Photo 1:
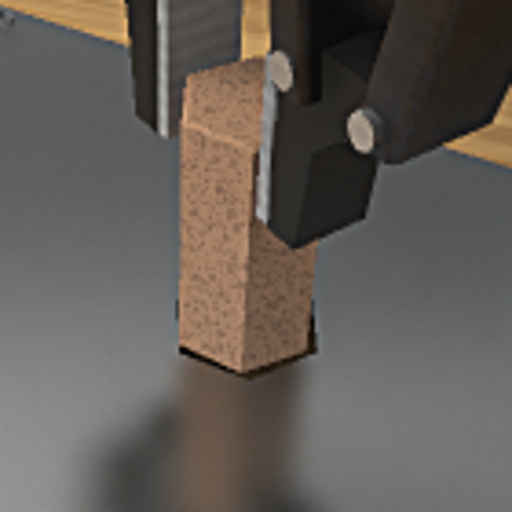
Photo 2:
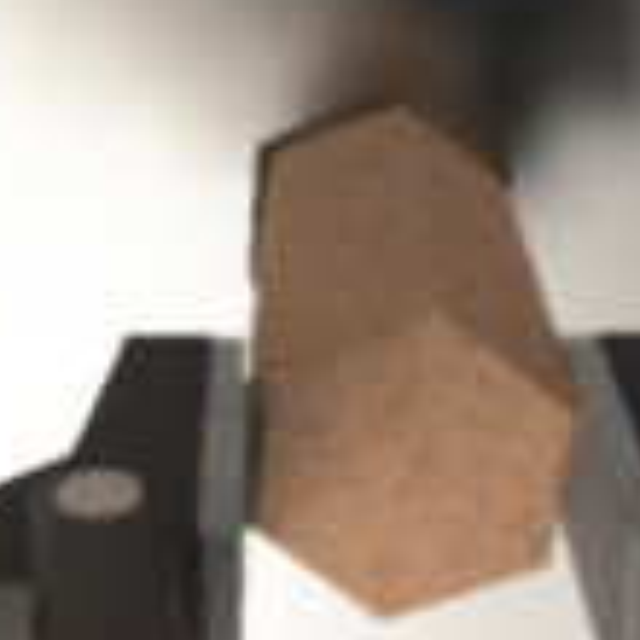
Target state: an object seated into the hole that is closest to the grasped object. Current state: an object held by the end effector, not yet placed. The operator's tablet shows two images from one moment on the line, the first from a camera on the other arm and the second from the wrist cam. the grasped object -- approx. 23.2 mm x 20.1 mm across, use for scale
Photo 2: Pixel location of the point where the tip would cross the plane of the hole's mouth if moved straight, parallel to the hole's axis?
(378, 228)

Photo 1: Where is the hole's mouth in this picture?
(246, 325)

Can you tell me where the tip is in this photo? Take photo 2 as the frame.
(378, 229)

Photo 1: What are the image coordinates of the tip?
(244, 326)

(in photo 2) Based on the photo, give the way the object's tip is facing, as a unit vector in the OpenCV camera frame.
[-0.01, -0.25, 0.97]

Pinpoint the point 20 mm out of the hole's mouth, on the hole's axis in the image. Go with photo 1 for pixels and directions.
(252, 221)

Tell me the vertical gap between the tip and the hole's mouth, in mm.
0

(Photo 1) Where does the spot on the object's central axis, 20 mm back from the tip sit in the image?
(249, 221)

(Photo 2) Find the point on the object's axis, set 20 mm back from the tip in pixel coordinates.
(393, 332)

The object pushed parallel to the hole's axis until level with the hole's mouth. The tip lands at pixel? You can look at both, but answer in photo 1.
(243, 326)

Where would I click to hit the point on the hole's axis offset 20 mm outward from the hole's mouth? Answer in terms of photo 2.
(393, 325)

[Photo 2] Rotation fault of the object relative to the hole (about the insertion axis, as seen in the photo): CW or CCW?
CW

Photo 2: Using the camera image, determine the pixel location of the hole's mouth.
(378, 223)
